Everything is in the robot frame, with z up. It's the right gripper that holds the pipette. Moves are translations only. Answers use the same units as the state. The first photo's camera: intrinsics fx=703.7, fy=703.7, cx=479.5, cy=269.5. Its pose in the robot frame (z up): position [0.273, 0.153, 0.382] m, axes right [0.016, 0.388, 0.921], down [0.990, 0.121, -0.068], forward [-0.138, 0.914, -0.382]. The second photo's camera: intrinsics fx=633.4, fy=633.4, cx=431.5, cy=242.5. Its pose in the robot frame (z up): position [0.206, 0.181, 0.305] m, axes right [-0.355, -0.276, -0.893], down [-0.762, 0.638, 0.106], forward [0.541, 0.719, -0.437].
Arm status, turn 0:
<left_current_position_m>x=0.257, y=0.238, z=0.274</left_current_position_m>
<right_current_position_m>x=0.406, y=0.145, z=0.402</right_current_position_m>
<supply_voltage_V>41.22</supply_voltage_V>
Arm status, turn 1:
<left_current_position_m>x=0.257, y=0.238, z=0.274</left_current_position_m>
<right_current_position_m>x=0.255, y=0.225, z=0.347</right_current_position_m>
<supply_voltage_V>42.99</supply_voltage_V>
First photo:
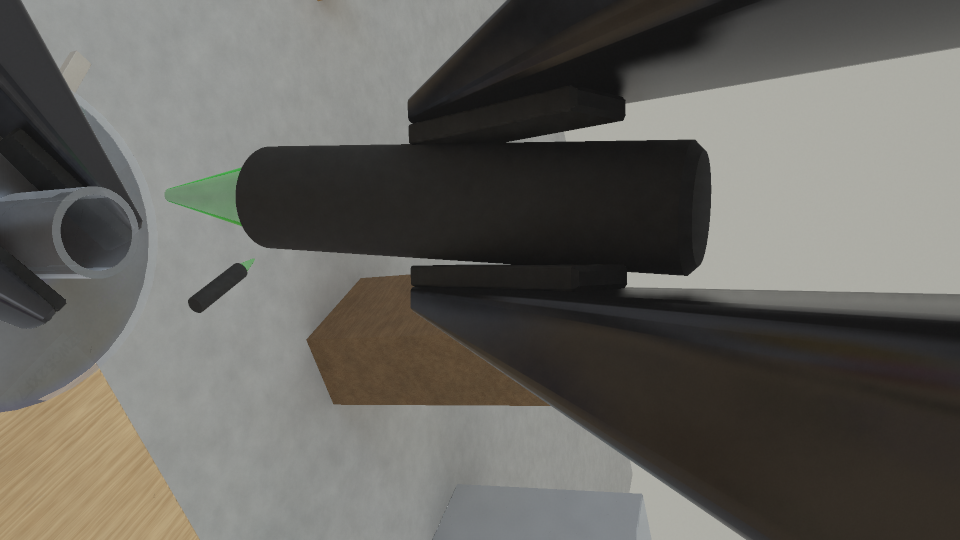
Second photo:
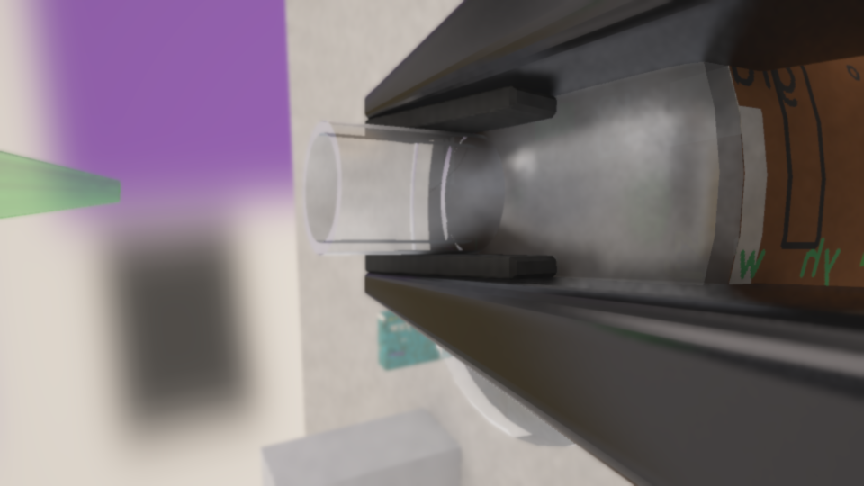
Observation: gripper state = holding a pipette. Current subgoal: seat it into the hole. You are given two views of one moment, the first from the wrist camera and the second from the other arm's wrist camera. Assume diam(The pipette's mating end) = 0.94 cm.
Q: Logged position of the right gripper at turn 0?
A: x=0.406, y=0.145, z=0.402
